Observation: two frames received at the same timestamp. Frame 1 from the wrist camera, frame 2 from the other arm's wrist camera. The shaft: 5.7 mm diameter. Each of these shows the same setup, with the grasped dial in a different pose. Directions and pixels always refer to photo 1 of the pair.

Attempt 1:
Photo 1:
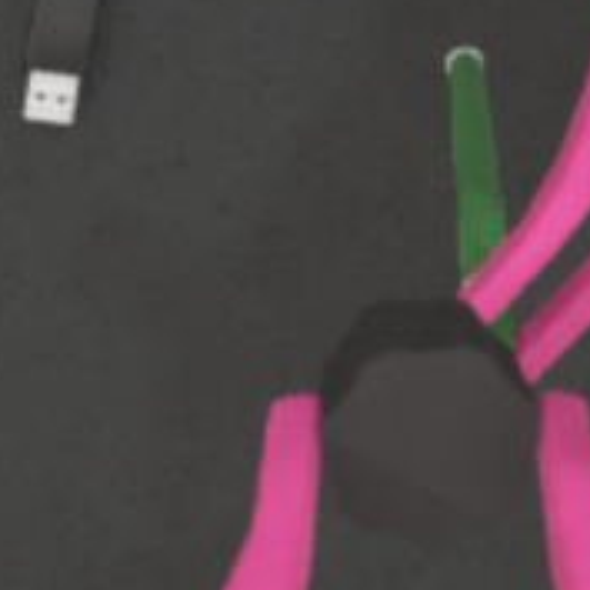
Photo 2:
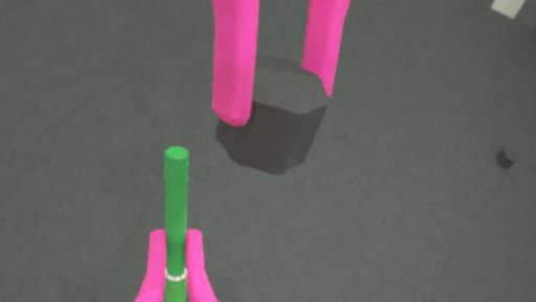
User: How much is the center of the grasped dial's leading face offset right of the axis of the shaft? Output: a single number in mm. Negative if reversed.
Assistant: -8.3
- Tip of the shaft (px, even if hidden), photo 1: (504, 478)
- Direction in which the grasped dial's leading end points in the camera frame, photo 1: [-0.06, -0.45, 0.89]
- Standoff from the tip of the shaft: 8.4 mm

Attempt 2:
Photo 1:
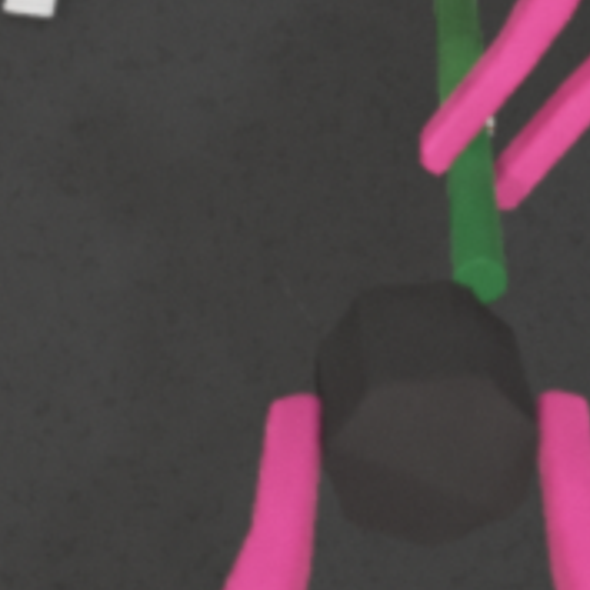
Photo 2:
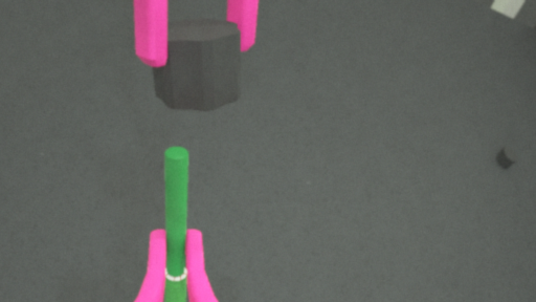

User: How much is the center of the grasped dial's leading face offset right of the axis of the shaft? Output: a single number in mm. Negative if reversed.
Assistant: -6.7
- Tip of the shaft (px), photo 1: (480, 283)
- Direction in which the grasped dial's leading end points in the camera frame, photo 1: [-0.09, -0.68, 0.73]
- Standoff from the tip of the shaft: 13.4 mm

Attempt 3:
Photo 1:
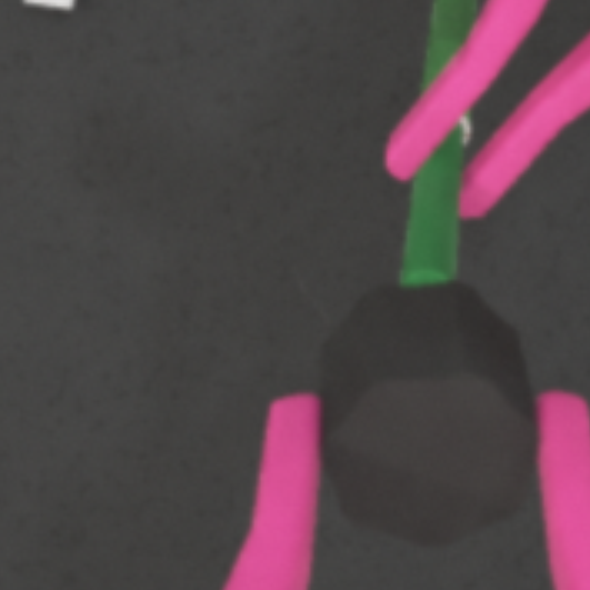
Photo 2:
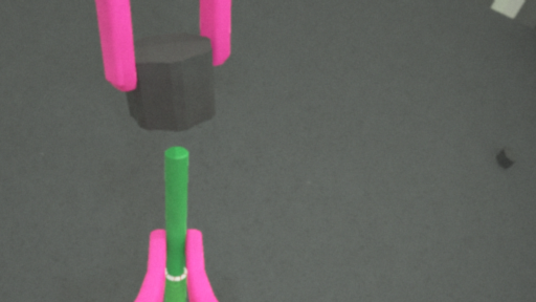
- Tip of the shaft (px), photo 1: (426, 295)
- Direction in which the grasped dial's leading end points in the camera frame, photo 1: [-0.06, -0.67, 0.74]
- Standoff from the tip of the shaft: 10.3 mm

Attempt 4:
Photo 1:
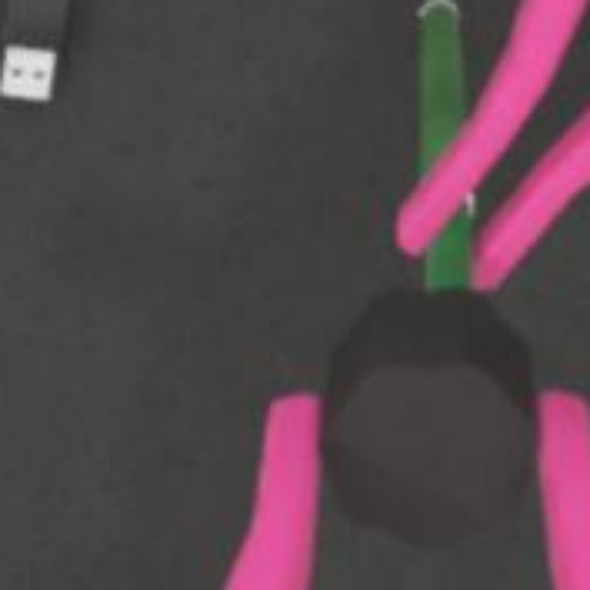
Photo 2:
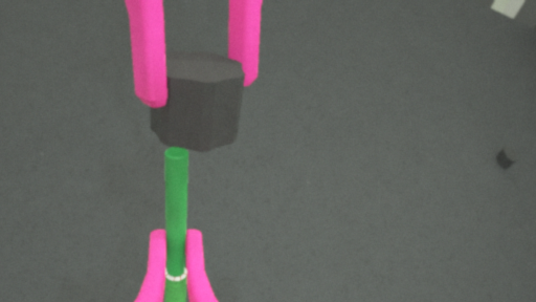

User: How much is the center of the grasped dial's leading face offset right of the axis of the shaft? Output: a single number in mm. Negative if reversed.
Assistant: -2.3
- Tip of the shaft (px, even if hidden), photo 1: (453, 367)
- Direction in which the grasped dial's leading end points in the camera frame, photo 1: [0.02, -0.59, 0.81]
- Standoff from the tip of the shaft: 6.8 mm

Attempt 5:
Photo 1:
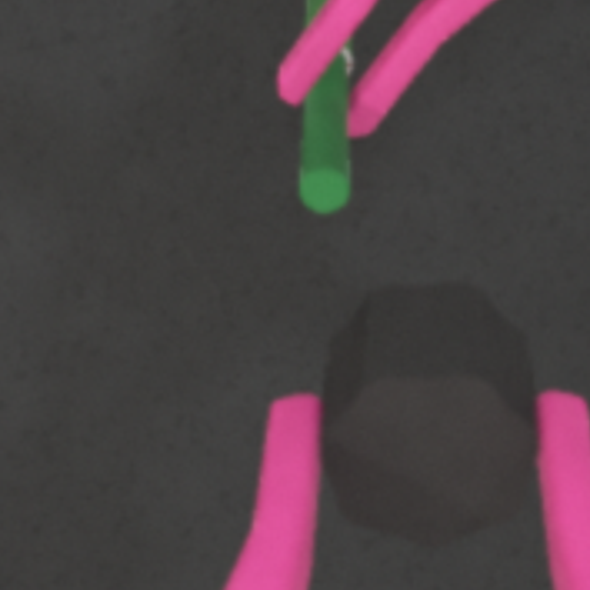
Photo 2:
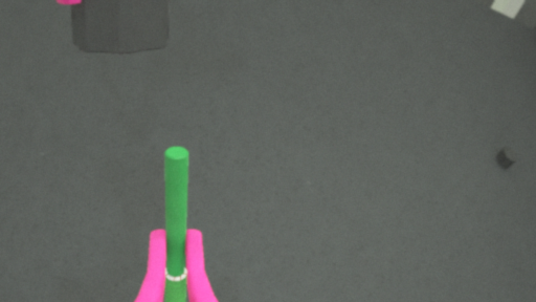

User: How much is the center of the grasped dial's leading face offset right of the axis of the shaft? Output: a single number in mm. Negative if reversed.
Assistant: 9.9
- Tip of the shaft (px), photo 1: (324, 192)
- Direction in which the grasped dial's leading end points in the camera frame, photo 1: [0.01, -0.66, 0.75]
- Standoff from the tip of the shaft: 27.5 mm
